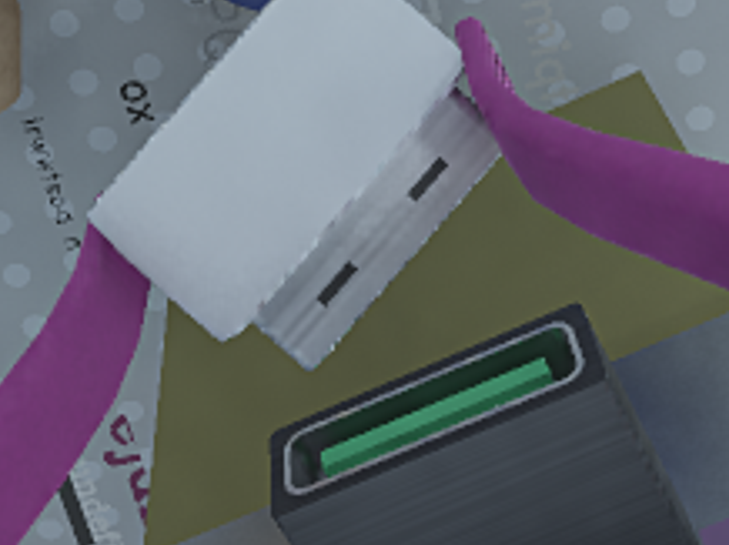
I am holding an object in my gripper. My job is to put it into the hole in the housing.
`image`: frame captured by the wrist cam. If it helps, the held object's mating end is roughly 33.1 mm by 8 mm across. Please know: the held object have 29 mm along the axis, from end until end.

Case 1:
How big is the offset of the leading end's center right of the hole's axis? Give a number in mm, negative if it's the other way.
6.5
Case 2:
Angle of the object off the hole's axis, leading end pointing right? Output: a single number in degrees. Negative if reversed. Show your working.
Leading end at (409, 248)
20 mm back along its center line: (270, 127)
If it were straight, that would be at (328, 102)
The difference has a component of 62.8 px left
At about 9.44 px/mm, that's 62.8 / 9.44 = 6.7 mm
Its rear end leans asin(6.7 / 20) = 20° that way, so its leading end points right
Answer: 20
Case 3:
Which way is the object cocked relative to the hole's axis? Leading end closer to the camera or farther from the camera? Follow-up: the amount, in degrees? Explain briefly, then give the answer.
If it were straight, the object would be seen about 57° from end-on
It's seen about 78° from end-on
Its rear end leans 78 - 57 = 21° farther from the camera, so its leading end points closer to the camera
Answer: Closer, 21°
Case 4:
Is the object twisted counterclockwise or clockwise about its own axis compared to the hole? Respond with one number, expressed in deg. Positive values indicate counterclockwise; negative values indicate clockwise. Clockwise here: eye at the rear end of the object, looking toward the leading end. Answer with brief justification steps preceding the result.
Across its leading end, its midline runs from (308, 364) to (509, 133)
Matched to the hole, that would run from (310, 352) to (512, 140)
So it's rolled about 12° counterclockwise
Answer: 12
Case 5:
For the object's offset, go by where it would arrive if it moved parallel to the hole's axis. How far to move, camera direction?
5.9 mm toward the camera.
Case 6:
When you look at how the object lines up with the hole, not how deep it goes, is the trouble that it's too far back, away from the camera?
Yes
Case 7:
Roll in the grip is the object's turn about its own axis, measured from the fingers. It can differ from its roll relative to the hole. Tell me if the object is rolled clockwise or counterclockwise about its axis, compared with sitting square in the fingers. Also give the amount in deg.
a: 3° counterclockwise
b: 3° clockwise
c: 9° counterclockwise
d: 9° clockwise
c
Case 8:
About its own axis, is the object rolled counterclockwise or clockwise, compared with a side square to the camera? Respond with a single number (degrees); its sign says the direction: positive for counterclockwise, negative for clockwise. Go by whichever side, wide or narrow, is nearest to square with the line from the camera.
-7
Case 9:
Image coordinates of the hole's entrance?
(429, 407)
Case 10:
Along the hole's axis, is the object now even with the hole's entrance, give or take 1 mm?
No
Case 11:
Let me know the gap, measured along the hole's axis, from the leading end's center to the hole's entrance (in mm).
14.3 mm
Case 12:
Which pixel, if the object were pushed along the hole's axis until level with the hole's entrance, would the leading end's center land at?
(463, 346)
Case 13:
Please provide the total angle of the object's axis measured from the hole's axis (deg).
28°
